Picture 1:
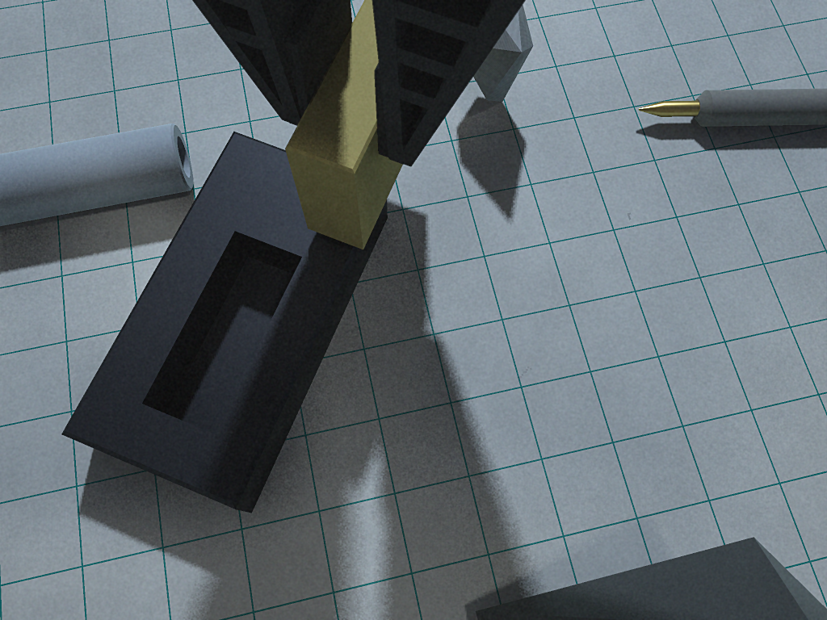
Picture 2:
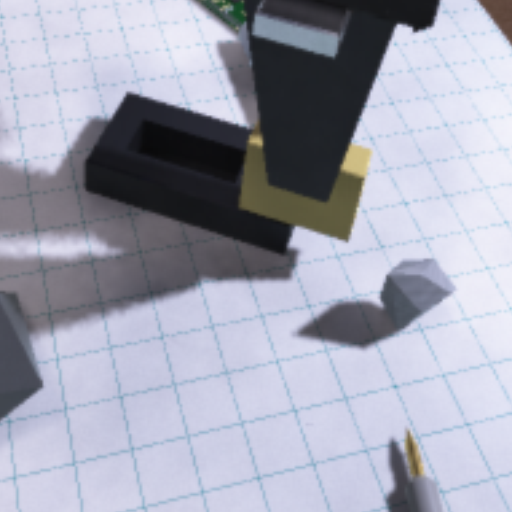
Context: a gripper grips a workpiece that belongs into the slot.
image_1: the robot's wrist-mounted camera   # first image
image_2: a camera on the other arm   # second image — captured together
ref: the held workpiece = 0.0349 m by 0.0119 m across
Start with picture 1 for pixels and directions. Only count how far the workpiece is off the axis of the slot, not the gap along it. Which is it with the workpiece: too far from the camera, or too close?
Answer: Too far from the camera, 22.6 mm.
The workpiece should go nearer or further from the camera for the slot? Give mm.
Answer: Nearer, 22.6 mm.
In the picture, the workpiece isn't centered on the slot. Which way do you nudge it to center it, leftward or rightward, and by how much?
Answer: Leftward, 36.8 mm
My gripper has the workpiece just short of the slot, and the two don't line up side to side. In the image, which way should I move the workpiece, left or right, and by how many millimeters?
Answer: Left, 36.8 mm
